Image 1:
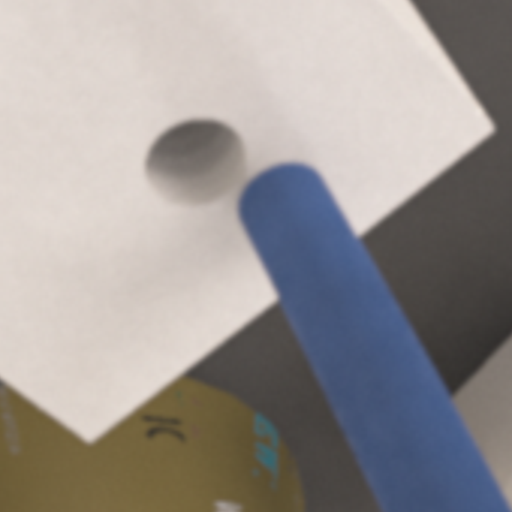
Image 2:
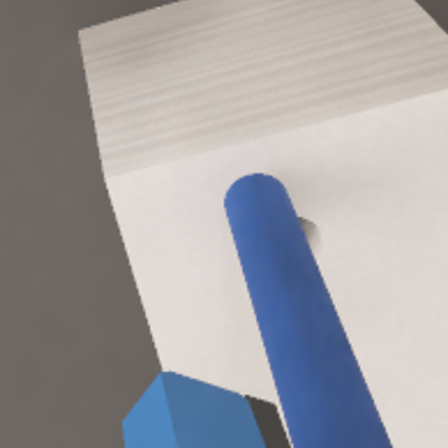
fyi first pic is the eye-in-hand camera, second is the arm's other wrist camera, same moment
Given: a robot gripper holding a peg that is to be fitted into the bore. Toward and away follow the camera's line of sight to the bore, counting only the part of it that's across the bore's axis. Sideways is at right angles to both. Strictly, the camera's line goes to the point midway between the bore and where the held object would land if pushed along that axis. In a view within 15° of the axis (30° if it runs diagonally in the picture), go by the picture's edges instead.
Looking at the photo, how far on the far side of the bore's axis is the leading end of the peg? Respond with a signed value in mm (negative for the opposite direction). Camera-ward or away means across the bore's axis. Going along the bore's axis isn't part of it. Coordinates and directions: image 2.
-6.2
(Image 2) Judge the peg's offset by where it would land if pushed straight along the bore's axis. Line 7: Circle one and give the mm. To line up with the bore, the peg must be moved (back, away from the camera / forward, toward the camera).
Back, away from the camera, 6.2 mm
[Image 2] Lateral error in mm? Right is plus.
-1.3 mm
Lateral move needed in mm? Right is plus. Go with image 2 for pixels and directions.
1.3 mm
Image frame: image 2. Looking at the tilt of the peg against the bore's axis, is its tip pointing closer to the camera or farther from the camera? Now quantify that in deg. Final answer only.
6° farther
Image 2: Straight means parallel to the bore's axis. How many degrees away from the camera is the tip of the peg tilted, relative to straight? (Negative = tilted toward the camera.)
6°
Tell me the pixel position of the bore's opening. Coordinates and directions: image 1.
[196, 163]
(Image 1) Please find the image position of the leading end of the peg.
[282, 200]
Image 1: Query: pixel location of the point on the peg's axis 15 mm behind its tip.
[366, 357]
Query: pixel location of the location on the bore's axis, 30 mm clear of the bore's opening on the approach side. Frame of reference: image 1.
[319, 509]
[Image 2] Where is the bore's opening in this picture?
[289, 244]
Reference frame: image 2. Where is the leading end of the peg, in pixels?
[256, 201]
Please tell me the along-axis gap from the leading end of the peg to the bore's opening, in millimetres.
0.4
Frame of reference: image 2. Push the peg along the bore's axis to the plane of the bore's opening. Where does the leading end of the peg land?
[255, 199]
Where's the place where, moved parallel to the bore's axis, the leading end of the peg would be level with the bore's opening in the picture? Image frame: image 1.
[280, 196]
